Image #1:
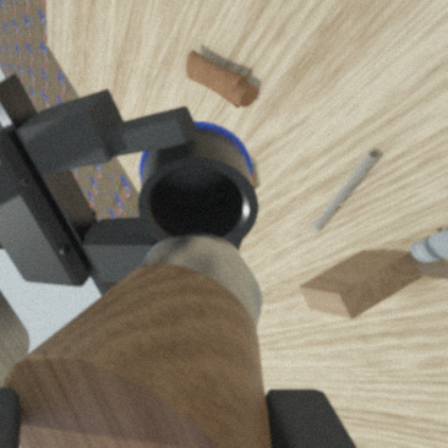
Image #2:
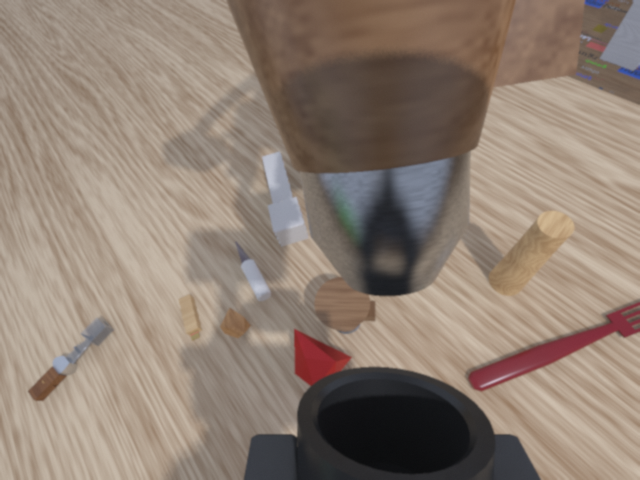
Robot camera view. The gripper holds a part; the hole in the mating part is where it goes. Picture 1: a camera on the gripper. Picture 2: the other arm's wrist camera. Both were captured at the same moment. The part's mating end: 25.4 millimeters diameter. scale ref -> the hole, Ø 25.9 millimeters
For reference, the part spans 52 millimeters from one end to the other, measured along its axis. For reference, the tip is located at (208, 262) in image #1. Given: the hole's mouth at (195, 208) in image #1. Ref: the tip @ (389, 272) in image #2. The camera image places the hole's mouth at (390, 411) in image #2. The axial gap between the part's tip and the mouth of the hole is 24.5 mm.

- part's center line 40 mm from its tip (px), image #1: (147, 404)
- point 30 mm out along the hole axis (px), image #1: (200, 281)
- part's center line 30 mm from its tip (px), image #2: (375, 86)
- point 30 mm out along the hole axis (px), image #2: (394, 242)
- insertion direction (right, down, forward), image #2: [0.00, 0.99, 0.11]
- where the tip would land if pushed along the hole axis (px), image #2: (386, 403)
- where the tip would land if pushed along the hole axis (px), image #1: (203, 205)
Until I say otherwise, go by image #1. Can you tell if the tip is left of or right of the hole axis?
right
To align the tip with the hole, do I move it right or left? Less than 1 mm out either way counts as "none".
left
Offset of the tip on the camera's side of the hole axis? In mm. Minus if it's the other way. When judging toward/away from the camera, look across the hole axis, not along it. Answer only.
0.9
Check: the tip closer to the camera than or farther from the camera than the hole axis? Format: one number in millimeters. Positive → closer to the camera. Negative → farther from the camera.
0.9
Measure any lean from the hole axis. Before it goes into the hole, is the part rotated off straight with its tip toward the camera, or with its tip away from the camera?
It's rotated with its tip away from the camera.
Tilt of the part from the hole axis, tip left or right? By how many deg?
right, 17°
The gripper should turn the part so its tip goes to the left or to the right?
So the tip goes to the left.
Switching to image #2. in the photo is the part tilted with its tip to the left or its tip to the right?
right
